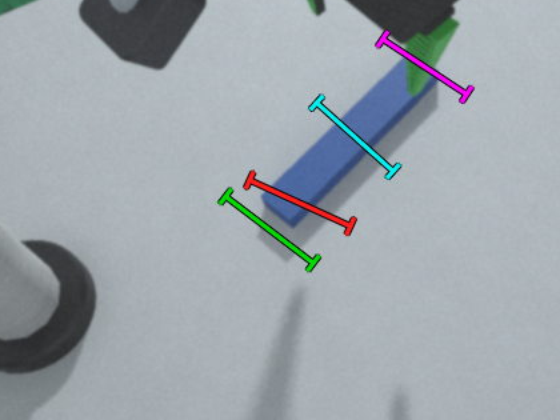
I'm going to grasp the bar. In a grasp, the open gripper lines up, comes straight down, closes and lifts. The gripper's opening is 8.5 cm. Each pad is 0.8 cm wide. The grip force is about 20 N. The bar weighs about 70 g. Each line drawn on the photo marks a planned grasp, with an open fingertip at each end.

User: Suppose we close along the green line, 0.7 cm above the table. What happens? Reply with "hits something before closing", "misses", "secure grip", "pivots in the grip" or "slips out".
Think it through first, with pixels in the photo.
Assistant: Open fingertips: (225, 196) and (313, 263)
Way in: clear.
Between the pads: nothing. They close 0.9 cm to the side of it.
Answer: misses
